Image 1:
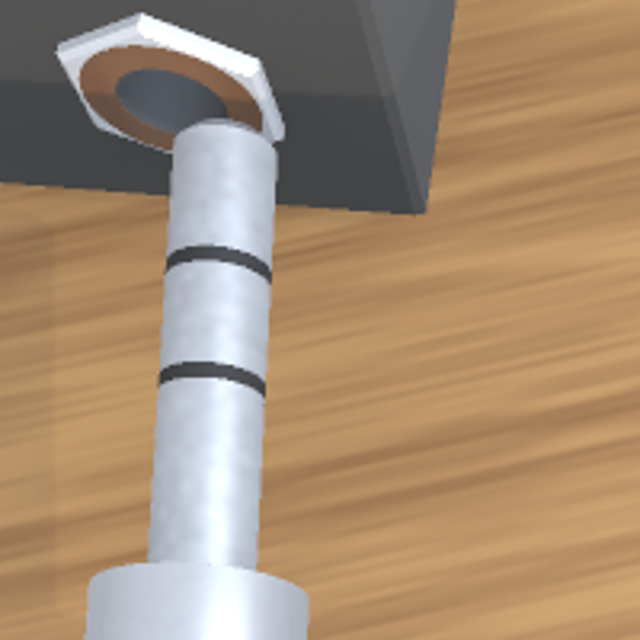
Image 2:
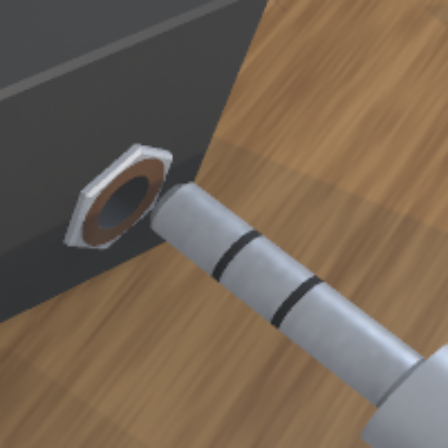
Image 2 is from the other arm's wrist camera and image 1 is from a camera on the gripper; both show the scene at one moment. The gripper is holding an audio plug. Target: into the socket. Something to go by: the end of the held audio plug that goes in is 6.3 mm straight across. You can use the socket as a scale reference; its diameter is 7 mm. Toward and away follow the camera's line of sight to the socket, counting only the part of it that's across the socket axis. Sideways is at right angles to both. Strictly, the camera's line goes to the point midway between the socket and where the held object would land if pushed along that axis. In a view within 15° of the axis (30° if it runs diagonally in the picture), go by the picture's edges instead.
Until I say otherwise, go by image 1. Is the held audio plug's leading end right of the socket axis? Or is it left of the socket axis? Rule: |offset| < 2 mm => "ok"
right
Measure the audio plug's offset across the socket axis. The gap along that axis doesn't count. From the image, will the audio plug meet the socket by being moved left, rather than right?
Yes
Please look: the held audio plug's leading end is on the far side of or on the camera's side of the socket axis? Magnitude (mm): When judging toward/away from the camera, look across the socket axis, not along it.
camera's side, 1.6 mm
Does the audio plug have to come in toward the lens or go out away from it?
out
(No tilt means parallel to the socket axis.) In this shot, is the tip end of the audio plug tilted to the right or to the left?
It's tilted to the left.
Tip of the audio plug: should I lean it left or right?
Right.
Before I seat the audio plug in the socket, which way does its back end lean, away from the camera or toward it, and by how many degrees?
Away from the camera, by 2 degrees.
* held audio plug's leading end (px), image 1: (226, 137)
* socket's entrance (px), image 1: (172, 103)
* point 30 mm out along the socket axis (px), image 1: (90, 540)
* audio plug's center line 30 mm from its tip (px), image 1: (200, 593)
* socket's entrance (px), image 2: (123, 202)
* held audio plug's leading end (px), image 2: (166, 201)
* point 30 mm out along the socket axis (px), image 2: (352, 388)
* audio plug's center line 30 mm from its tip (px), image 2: (409, 389)
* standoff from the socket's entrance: 2.3 mm
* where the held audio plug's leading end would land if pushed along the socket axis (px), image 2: (150, 188)
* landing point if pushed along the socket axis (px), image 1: (232, 105)
